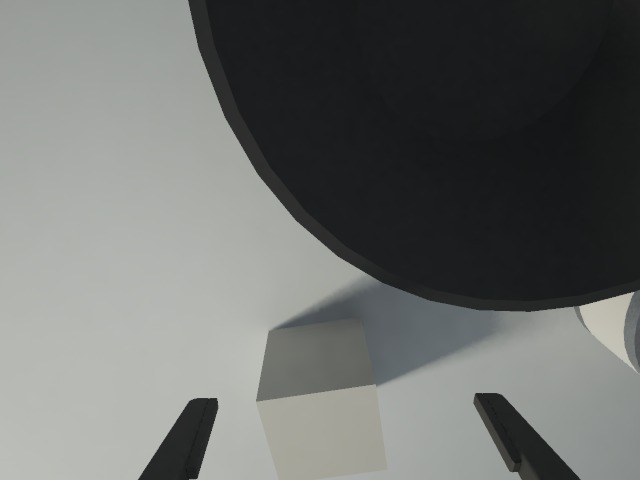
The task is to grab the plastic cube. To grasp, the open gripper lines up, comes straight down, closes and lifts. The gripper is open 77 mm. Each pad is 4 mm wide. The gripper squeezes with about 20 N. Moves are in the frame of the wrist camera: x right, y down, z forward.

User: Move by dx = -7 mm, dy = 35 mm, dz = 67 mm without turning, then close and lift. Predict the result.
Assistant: A finger catches its edge, and pushes it aside.
